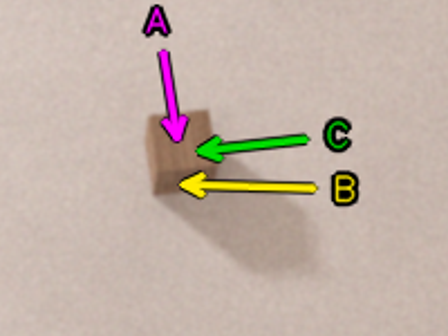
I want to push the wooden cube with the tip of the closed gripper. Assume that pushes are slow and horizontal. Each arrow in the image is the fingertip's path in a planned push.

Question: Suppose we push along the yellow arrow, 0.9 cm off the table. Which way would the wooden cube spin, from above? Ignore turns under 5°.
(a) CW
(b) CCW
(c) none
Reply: a

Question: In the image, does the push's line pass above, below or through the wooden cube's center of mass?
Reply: Below it

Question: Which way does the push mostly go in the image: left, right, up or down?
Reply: left
